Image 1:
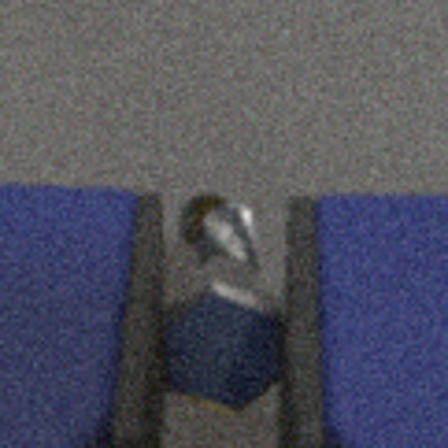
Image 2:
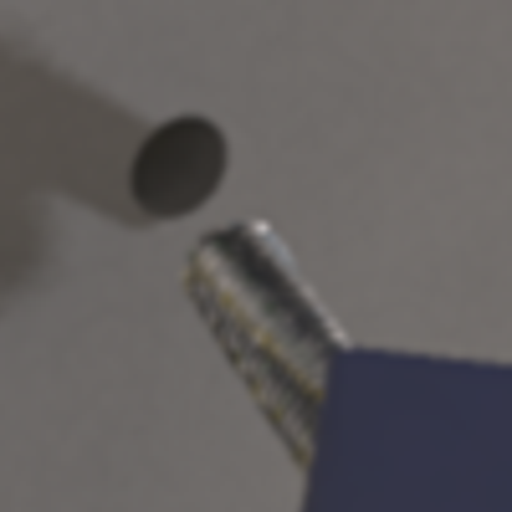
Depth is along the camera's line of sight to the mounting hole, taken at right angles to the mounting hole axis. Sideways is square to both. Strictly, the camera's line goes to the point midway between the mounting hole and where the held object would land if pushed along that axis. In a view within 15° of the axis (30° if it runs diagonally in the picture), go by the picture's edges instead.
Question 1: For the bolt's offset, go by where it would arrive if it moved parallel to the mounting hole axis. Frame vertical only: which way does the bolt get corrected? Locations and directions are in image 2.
Toward the top
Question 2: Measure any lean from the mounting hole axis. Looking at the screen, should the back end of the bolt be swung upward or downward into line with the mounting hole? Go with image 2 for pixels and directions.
upward
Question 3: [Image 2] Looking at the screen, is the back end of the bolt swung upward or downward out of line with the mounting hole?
downward
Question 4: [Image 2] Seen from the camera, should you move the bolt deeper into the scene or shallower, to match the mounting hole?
Shallower
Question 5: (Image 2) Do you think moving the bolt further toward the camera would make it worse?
No
